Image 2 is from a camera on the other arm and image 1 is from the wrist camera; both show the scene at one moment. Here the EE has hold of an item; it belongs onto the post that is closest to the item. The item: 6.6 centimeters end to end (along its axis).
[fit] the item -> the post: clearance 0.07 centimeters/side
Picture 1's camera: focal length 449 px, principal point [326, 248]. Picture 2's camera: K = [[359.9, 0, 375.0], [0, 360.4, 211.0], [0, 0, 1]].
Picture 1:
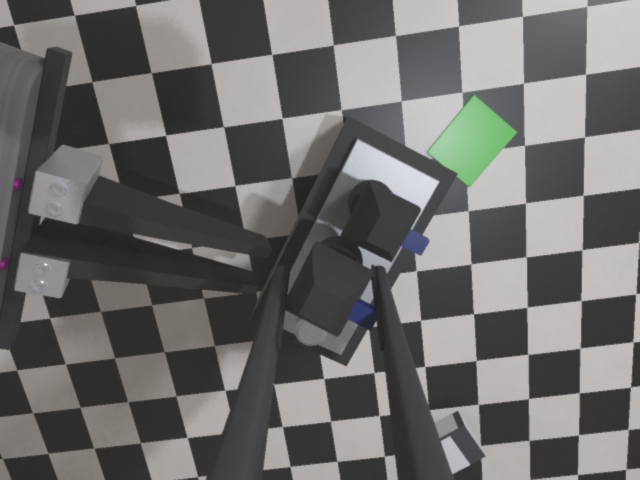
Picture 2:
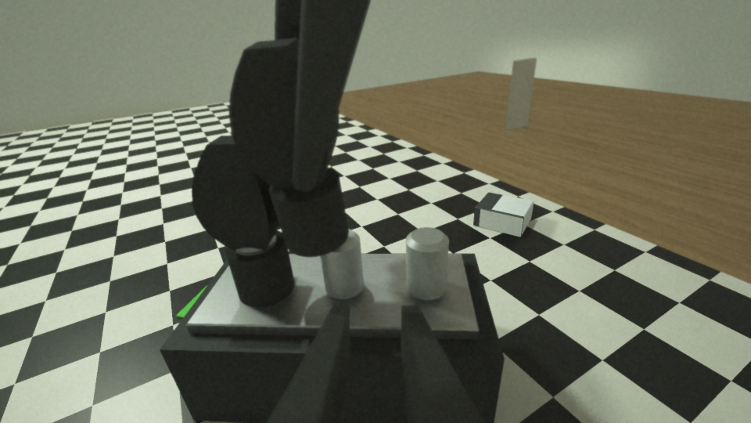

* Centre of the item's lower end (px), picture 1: [337, 260]
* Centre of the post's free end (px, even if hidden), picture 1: [342, 275]
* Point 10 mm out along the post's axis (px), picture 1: [342, 282]
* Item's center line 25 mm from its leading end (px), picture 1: [332, 274]
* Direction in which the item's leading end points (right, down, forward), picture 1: [0.10, -0.20, 0.97]
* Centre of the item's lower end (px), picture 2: [317, 236]
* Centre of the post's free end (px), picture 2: [338, 236]
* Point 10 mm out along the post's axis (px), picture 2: [335, 213]
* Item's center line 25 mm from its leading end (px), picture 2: [303, 177]
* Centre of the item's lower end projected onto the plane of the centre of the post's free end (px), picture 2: [318, 244]
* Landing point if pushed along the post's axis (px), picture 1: [337, 258]
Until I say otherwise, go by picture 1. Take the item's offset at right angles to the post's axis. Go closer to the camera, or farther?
Farther.
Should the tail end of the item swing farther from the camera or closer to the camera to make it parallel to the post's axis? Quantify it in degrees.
5 deg farther
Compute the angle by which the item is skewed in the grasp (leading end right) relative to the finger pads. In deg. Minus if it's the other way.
5
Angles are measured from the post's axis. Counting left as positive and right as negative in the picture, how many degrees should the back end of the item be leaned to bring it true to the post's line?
-5°
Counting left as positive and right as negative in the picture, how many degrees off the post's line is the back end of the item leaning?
5°
